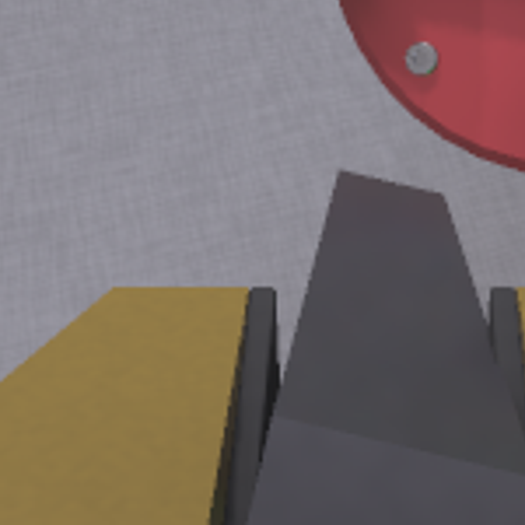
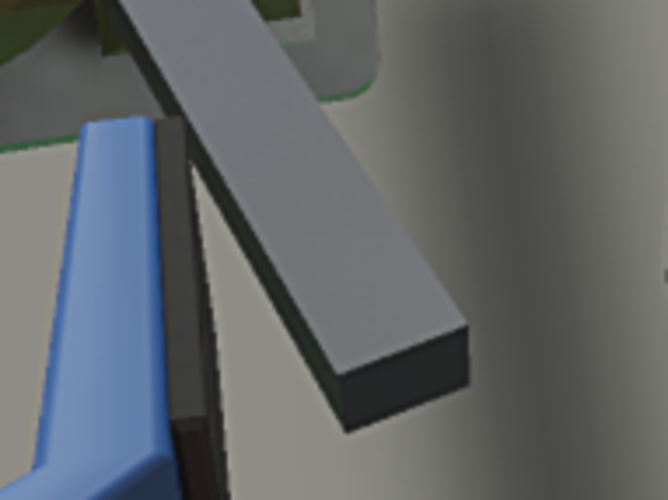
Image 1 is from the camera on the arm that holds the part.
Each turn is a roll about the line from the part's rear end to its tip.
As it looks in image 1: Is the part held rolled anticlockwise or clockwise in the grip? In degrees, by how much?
13° clockwise
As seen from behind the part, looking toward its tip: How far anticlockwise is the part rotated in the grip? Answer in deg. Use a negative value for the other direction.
-13
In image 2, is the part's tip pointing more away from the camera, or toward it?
toward
